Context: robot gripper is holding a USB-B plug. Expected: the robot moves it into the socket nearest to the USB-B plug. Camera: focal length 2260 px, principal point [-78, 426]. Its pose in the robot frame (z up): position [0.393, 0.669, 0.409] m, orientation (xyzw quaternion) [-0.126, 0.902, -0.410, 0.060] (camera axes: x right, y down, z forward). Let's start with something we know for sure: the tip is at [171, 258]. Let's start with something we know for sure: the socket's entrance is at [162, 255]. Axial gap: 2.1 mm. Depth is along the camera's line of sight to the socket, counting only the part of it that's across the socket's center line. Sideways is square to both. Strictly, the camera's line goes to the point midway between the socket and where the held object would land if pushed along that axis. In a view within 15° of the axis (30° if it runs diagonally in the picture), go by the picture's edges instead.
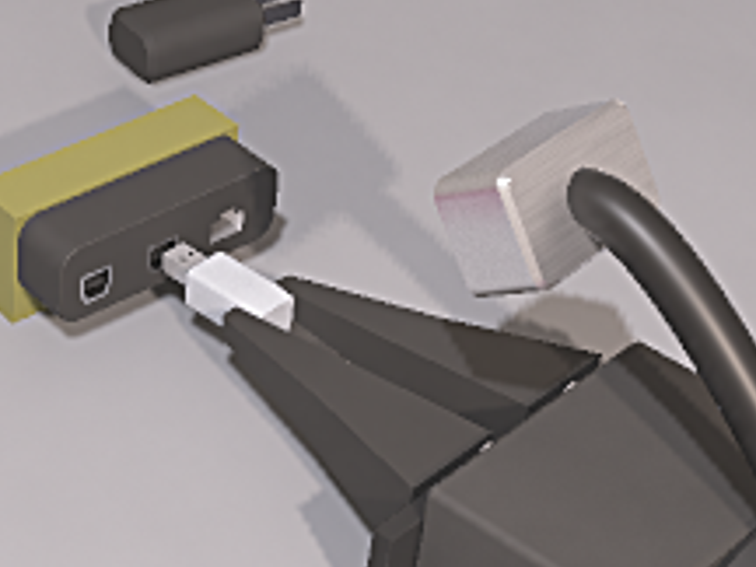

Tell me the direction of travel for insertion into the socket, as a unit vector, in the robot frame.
[0.77, -0.63, 0.00]
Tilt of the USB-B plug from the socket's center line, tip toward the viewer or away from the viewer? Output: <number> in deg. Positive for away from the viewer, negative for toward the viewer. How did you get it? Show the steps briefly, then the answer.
If it were straight, the USB-B plug would be seen about 54° from end-on
It's seen about 58° from end-on
Its back end leans 58 - 54 = 4° away from the viewer, so its tip points toward the viewer
=> -4
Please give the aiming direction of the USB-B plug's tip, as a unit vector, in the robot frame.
[0.84, -0.54, 0.00]
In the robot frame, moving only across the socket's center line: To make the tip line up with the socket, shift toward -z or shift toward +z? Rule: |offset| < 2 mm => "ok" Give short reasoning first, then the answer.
Move toward the bottom of the picture ≈ 1.0 mm, along [0.47, 0.57, -0.67]
Move away from the viewer ≈ -1.3 mm, along [-0.42, -0.52, -0.74]
z: 1.0 × -0.67 + -1.3 × -0.74 = 0.3 mm
=> ok
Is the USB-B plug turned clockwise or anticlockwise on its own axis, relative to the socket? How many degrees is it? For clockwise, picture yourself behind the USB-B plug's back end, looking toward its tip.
Hard to tell from this view: probably between 41° clockwise and 8° anticlockwise. A closer look or another angle would help.
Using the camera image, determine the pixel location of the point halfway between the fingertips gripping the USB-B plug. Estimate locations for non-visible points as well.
[252, 303]
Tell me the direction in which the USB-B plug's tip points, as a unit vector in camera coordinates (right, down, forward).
[-0.66, -0.49, 0.56]
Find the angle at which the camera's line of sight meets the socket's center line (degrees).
53
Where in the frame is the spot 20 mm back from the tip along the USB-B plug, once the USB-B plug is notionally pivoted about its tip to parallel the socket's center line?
[217, 293]
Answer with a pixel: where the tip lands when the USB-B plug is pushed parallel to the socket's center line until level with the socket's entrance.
[166, 254]
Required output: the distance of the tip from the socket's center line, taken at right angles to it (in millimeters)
1.7
